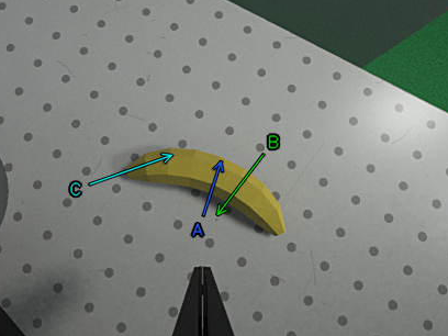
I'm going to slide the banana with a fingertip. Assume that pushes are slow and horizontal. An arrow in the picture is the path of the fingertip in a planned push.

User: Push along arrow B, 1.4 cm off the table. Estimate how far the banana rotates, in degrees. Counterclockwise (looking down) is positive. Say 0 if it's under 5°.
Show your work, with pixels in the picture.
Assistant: The push goes from (263, 154) to (217, 214).
In the picture, it goes mostly down.
The center of mass is at (211, 180).
The push's line passes right of the center of mass.
Pushing down, right of the center of mass, turns it clockwise.
Answer: -39
